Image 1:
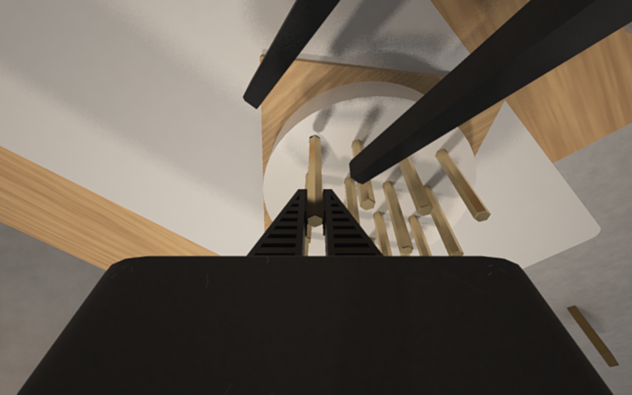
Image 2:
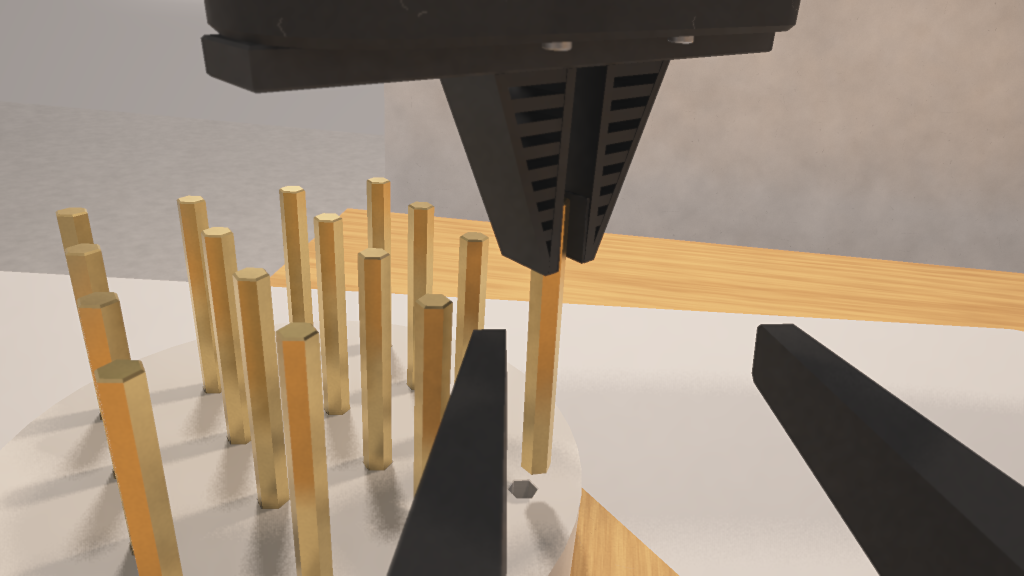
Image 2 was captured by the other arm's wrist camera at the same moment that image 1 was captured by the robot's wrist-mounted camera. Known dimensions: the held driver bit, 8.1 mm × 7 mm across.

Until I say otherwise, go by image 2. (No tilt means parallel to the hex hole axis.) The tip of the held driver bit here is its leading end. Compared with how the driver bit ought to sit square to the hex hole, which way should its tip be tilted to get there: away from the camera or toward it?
Toward it
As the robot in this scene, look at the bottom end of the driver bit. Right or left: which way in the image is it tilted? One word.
right
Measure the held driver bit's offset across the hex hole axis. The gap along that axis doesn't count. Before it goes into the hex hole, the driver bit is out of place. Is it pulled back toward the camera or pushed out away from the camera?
Pulled back
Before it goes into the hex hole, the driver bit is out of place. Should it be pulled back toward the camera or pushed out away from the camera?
Pushed out
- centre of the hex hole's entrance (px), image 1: (314, 140)
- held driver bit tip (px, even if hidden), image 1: (315, 141)
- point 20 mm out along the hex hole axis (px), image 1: (313, 154)
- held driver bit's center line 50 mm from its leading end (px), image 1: (315, 187)
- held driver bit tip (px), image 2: (535, 466)
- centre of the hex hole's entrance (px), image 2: (523, 488)
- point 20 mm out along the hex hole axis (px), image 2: (528, 429)
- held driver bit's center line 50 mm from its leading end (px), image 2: (546, 299)
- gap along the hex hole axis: 11.2 mm
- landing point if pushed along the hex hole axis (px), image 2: (532, 499)
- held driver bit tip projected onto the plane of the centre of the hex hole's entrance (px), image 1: (315, 133)
